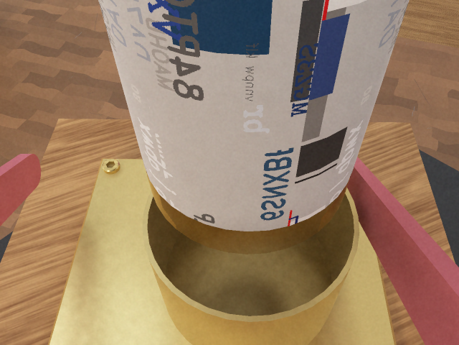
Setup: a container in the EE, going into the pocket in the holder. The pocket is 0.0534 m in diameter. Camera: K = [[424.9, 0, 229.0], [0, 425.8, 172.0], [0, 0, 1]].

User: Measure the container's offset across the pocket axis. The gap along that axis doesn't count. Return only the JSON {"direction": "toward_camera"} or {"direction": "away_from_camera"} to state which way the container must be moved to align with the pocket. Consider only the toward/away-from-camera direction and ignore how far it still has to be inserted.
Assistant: {"direction": "toward_camera"}
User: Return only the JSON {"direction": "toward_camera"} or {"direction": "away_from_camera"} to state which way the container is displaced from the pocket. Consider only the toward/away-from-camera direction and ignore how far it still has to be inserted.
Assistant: {"direction": "away_from_camera"}
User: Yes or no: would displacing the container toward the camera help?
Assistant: Yes
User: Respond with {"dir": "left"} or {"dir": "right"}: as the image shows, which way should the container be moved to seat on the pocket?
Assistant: {"dir": "right"}
